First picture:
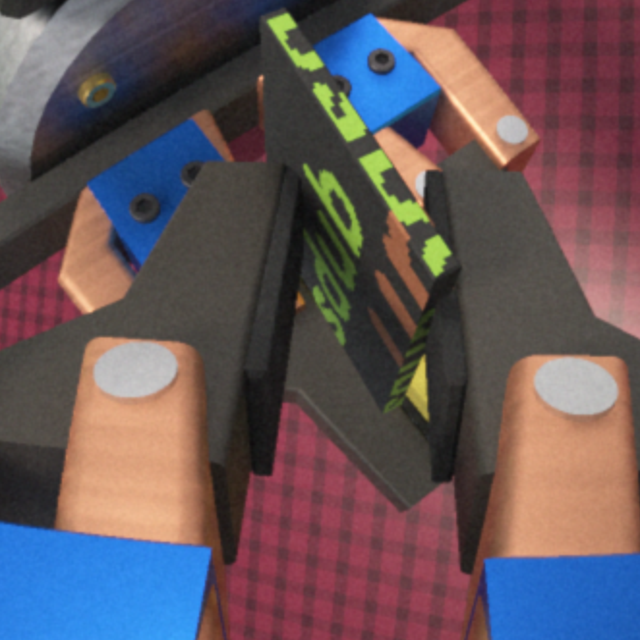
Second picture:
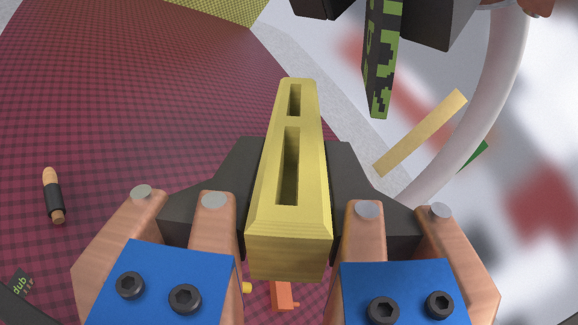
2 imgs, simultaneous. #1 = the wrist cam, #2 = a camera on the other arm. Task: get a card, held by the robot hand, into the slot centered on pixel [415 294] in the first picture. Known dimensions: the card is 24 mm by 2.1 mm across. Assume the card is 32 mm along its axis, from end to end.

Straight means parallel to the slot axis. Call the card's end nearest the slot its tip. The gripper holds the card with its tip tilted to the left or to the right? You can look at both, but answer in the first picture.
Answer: The tip is tilted to the left.
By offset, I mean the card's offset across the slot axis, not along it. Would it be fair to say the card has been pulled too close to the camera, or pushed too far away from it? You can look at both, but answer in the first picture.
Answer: pulled
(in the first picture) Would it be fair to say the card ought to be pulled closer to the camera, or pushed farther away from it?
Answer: pushed
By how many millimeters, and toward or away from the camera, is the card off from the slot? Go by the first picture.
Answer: 9.4 mm toward the camera.
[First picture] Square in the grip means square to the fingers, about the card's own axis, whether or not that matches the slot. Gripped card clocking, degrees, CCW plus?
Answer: +32°
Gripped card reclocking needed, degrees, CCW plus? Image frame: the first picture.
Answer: -32°
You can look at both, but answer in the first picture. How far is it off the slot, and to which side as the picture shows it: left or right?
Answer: 8.9 mm to the left
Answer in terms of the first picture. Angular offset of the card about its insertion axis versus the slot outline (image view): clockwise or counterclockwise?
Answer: clockwise
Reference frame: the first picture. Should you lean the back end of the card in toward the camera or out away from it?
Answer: toward
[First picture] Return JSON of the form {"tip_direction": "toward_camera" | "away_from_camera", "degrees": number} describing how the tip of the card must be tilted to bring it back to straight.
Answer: {"tip_direction": "away_from_camera", "degrees": 2}
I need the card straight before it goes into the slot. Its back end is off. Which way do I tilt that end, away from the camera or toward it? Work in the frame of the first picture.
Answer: Toward the camera.
